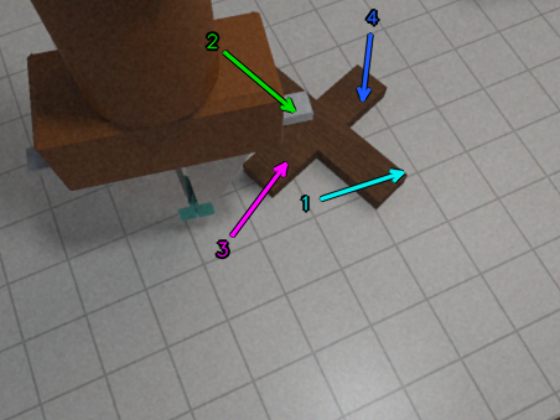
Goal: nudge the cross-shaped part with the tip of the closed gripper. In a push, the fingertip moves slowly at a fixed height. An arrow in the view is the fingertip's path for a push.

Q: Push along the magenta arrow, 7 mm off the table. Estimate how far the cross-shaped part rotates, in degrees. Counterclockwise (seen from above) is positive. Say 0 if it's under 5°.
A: 0
